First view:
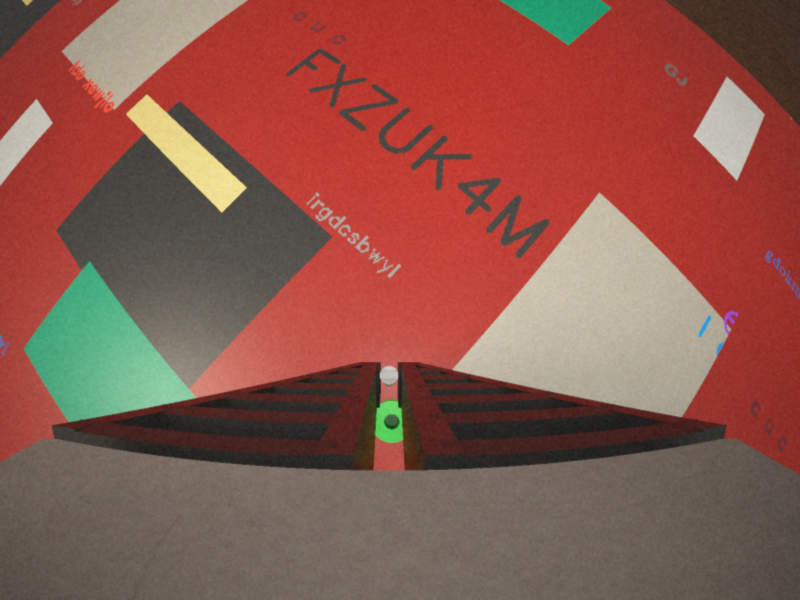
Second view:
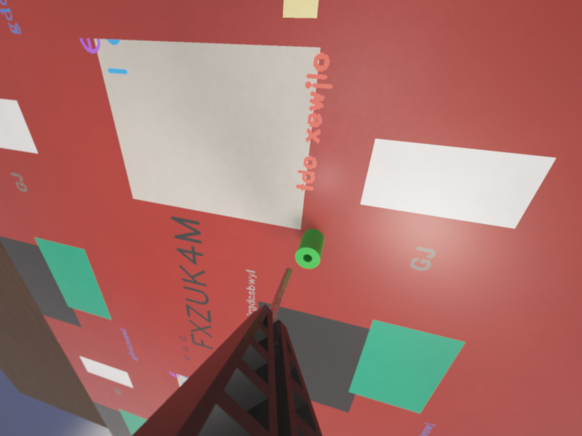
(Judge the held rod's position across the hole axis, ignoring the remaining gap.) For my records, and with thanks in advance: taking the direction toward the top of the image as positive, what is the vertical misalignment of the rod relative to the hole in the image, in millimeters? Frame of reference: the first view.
+15.2 mm
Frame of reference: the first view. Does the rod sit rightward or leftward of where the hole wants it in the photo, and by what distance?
Leftward, 1.0 mm
